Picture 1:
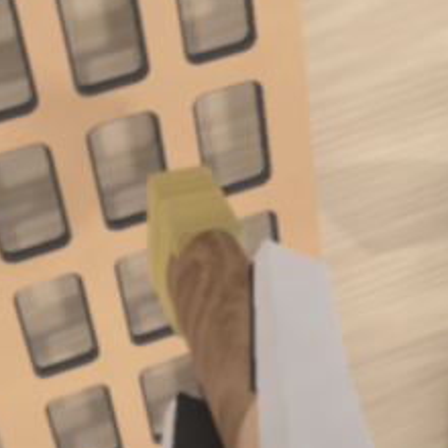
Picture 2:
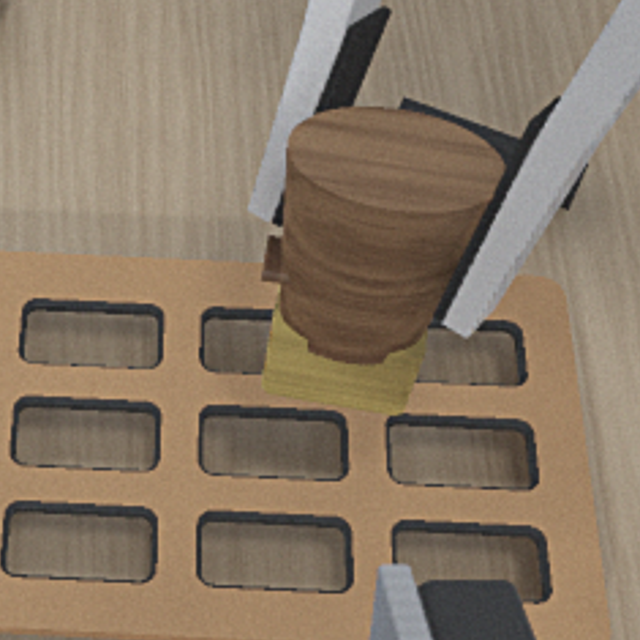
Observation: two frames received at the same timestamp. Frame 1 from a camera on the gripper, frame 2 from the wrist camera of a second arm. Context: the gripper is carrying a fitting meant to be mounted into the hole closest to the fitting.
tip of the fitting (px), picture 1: (176, 219)
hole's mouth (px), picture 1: (131, 172)
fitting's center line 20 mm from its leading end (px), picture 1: (213, 291)
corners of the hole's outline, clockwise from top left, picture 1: (89, 131), (153, 113), (170, 210), (110, 229)
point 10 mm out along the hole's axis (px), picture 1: (146, 202)
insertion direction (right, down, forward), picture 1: [-0.35, -0.55, 0.76]
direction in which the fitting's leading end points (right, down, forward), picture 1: [-0.35, -0.55, 0.76]
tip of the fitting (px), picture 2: (334, 377)
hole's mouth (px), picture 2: (273, 442)
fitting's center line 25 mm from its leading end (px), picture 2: (360, 287)
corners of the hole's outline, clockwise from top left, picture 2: (204, 408), (341, 415), (344, 477), (203, 470)
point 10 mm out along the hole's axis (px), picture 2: (279, 413)
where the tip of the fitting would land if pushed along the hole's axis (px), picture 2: (313, 454)
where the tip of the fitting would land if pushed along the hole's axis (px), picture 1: (136, 141)
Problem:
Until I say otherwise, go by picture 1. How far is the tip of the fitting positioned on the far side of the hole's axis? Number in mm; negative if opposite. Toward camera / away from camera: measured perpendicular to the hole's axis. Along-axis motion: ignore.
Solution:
-6.4
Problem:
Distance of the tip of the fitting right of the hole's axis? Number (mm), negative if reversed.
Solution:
3.5
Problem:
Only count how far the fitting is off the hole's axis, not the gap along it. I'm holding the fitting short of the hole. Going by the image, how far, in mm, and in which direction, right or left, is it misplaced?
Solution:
3.5 mm, right
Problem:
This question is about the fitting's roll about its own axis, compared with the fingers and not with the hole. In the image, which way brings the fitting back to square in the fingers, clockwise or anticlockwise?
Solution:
clockwise
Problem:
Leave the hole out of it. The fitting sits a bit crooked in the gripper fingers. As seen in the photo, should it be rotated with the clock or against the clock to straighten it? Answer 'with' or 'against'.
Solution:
with
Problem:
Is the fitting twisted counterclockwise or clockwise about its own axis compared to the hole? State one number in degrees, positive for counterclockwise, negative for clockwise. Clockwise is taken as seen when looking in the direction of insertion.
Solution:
-8.3
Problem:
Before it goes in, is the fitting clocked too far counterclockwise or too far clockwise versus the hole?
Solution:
clockwise
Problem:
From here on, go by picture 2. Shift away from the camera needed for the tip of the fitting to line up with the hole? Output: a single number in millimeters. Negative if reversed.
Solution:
0.4
